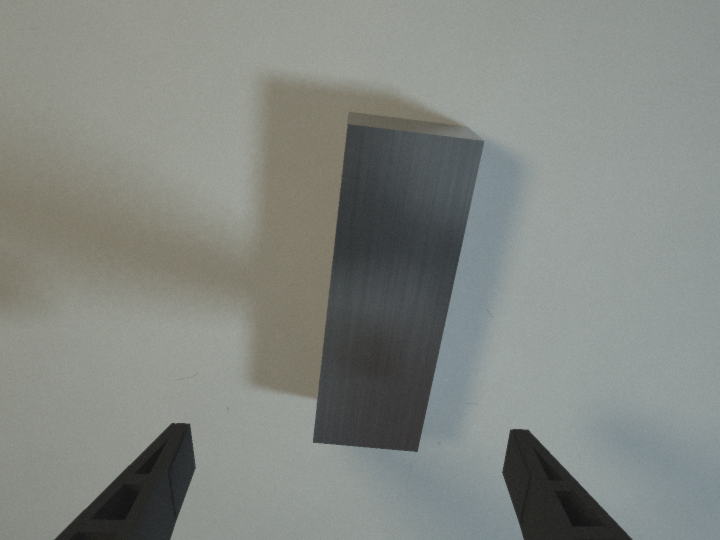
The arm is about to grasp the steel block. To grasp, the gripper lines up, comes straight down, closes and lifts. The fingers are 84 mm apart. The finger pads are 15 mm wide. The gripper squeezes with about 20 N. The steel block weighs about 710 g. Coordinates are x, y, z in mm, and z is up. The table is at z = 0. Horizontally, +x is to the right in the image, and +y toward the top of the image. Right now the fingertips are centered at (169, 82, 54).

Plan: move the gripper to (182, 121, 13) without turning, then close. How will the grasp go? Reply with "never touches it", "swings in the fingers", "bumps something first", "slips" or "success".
success

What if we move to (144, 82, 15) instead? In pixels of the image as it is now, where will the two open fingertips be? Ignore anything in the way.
(149, 362) and (400, 367)
